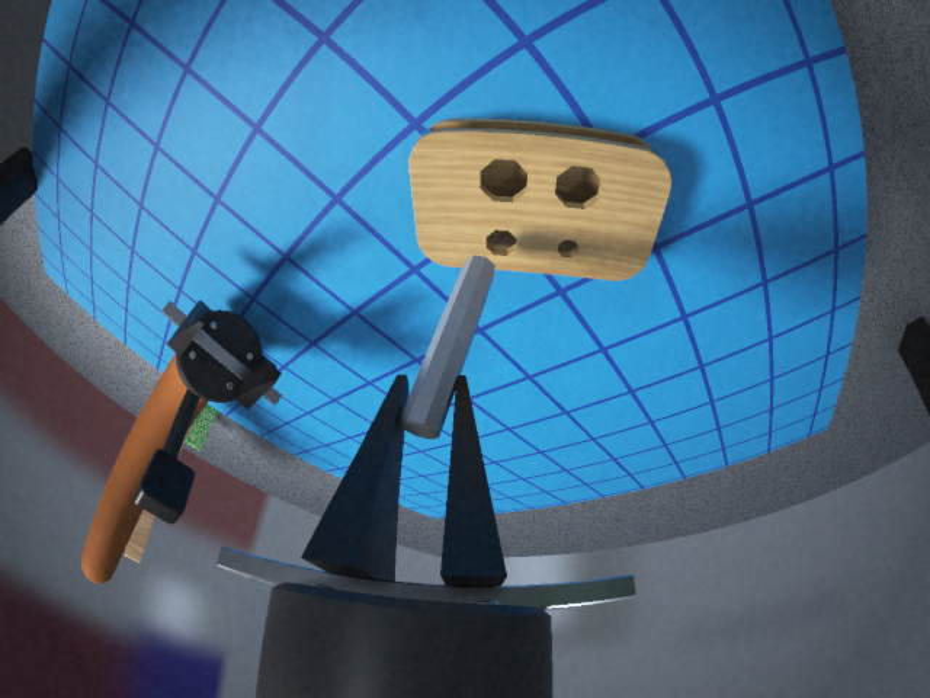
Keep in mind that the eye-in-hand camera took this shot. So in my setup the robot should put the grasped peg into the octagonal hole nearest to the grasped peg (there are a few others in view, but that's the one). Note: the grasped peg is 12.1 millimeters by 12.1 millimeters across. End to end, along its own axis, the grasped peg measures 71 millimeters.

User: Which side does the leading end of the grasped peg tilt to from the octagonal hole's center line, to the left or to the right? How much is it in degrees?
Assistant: 9 degrees right
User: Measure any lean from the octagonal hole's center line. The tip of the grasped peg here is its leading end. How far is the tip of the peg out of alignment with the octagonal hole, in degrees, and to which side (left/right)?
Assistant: 9 degrees, right
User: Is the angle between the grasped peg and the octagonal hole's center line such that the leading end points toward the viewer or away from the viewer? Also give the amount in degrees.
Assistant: 8 degrees toward
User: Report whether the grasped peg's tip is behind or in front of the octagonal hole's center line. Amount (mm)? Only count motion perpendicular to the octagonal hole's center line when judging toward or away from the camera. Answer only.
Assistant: 0.9 mm behind
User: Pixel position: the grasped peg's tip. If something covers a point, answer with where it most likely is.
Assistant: x=480, y=265
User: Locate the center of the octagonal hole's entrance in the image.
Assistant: x=501, y=243
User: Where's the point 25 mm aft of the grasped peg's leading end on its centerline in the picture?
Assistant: x=462, y=313
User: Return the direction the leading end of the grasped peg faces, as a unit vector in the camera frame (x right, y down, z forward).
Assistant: [0.28, -0.81, 0.51]
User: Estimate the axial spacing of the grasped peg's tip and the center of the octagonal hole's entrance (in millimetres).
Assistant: 17.2
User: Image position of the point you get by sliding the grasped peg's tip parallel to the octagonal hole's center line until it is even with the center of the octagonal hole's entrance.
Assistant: x=484, y=242
